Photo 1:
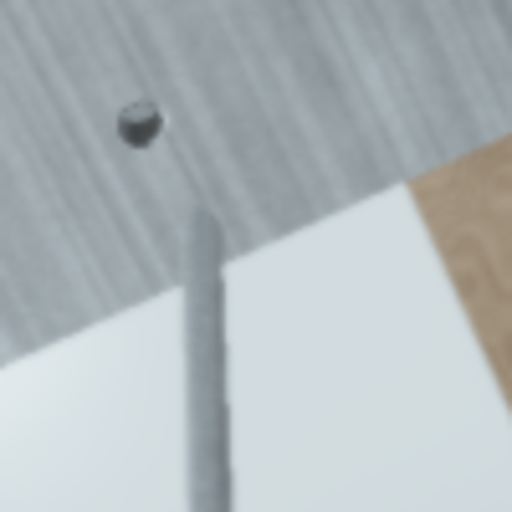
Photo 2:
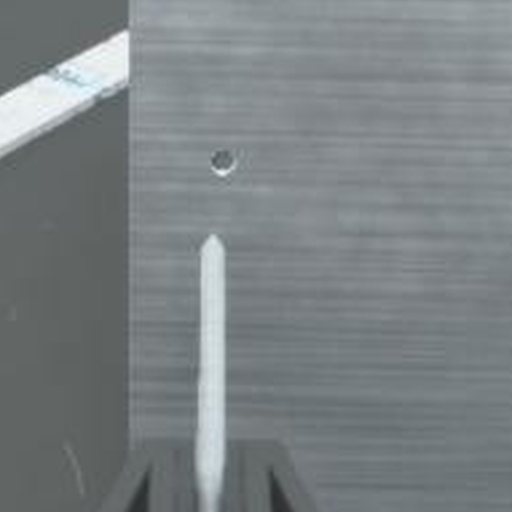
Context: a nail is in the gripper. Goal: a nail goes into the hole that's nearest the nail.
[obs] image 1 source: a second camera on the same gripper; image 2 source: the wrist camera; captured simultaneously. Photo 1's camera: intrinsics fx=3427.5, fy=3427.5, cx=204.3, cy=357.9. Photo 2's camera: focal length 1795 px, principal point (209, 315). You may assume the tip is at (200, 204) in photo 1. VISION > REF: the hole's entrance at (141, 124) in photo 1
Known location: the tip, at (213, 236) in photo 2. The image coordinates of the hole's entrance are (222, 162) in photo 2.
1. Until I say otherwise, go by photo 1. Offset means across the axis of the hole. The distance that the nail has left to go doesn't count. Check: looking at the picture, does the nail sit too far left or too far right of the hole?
Too far right

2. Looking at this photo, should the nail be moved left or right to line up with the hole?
It should be moved left.

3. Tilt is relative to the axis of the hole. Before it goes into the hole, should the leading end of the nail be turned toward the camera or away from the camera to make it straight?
away

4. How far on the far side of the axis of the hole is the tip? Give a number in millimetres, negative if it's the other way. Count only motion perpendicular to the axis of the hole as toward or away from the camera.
+0.6

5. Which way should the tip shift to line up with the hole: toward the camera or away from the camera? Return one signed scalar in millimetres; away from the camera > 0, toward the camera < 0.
-0.6

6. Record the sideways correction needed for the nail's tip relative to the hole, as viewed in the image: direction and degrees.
Left, 5°

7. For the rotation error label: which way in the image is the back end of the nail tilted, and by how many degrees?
Left, 5°

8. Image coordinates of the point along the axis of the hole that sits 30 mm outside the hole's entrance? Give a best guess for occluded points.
(182, 312)

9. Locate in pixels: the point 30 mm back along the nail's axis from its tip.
(207, 439)

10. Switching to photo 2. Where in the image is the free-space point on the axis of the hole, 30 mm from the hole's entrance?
(223, 294)

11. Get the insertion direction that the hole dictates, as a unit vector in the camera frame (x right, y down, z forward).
[0.00, -0.56, 0.83]

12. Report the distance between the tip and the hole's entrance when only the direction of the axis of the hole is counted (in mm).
13.9 mm

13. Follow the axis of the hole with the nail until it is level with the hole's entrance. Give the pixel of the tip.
(213, 178)

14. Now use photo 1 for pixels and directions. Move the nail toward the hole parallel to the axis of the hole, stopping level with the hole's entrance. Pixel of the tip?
(181, 123)
